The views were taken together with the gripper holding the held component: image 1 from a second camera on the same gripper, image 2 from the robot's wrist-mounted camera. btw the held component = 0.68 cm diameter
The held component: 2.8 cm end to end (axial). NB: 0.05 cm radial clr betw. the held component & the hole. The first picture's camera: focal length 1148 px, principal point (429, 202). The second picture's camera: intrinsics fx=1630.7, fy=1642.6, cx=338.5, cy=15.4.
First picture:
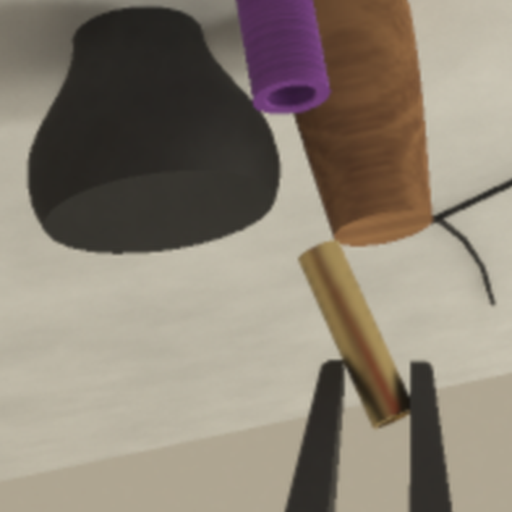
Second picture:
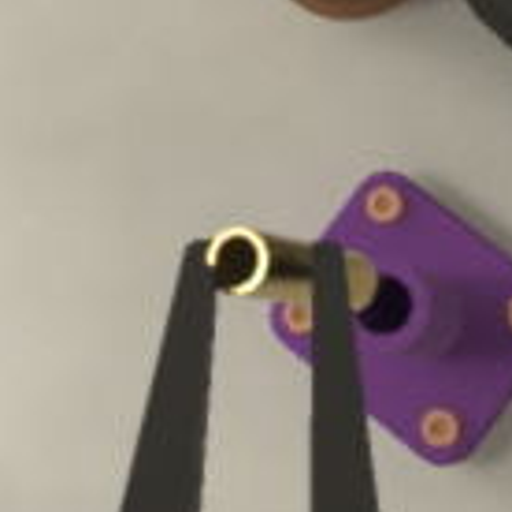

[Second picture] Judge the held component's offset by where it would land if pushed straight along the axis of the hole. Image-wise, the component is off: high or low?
High
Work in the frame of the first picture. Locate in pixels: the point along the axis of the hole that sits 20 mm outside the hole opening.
(313, 215)
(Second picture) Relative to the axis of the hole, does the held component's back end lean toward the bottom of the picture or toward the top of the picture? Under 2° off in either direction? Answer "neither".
neither
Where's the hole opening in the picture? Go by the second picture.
(383, 304)
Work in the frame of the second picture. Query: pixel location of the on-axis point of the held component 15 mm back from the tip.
(292, 271)
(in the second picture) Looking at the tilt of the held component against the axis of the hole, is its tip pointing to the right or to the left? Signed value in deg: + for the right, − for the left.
13.4
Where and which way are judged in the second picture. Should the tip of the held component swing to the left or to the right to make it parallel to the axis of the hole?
Left
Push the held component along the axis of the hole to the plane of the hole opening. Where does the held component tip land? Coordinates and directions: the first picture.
(291, 100)
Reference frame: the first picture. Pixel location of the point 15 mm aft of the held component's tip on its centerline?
(358, 340)
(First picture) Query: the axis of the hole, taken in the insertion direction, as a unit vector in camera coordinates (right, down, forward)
[-0.20, -0.93, 0.32]
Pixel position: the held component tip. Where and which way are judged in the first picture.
(318, 251)
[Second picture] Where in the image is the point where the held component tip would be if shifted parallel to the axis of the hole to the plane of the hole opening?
(384, 294)
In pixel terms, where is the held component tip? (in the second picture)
(349, 281)
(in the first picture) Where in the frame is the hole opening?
(291, 97)
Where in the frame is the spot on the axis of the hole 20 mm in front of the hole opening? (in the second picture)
(356, 295)
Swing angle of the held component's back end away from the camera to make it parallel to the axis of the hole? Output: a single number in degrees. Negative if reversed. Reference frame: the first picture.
-0.4
